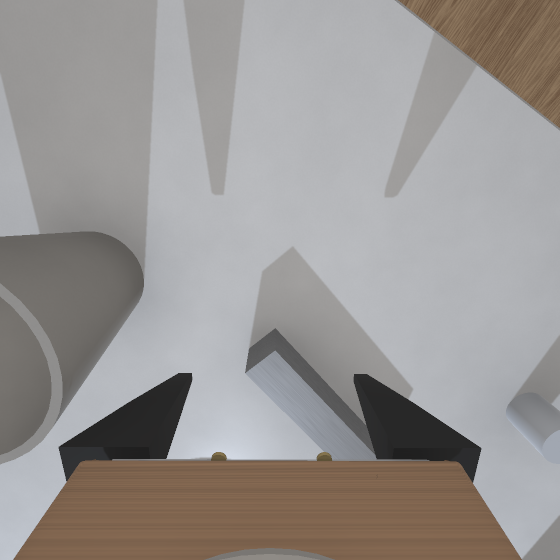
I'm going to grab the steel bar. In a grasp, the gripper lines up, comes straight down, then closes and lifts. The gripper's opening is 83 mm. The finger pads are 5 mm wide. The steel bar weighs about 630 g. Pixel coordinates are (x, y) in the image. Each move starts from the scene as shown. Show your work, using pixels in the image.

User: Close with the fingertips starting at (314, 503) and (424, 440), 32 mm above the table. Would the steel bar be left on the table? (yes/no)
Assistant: Way in: clear.
Between the pads: nothing. They close 3 mm short of it.
Answer: yes

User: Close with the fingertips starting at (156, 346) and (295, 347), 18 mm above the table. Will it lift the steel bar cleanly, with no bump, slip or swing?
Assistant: Way in: a finger hits the cup at (28, 449).
Answer: No

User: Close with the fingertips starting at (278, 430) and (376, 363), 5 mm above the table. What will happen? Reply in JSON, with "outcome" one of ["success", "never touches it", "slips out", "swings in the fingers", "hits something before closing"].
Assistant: Way in: clear.
The fingers overlap it by 23 mm from their tips.
Width at the pads: 22 mm
Once gripped, the pads press on it head-on.
Weight: about 630 g
Center of mass: (323, 413), 2 mm horizontally from the middle of where it's gripped
The pads can hold that.
Answer: {"outcome": "success"}

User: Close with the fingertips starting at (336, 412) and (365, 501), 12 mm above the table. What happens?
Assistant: Way in: a finger hits the steel bar at (338, 431).
Answer: A finger hits the steel bar on the way in.

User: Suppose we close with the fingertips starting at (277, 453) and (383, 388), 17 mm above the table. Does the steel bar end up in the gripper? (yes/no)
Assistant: Way in: clear.
The fingers overlap it by 11 mm from their tips.
Width at the pads: 22 mm
Once gripped, the pads press on it head-on.
Weight: about 630 g
Center of mass: (323, 413), 5 mm horizontally from the middle of where it's gripped
The pads can hold that.
Answer: yes
